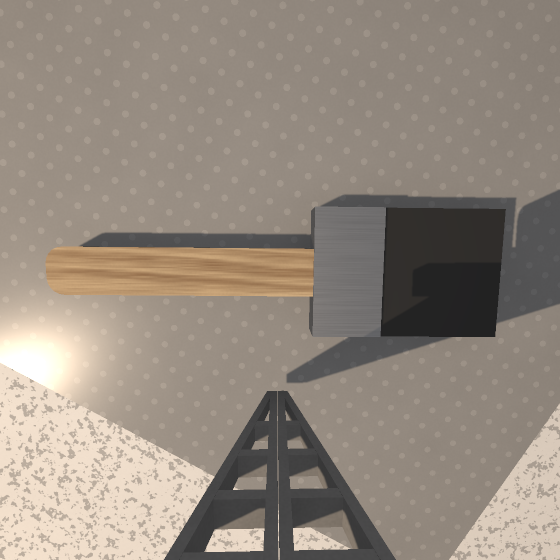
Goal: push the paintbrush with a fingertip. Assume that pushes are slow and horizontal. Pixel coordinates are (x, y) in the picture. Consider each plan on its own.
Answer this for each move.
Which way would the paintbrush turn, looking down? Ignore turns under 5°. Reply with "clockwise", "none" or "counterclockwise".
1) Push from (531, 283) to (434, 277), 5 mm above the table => none
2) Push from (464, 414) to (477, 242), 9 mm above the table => counterclockwise
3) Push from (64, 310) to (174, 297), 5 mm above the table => none
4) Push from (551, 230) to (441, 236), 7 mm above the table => none
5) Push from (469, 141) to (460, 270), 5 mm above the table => clockwise
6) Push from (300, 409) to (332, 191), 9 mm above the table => none
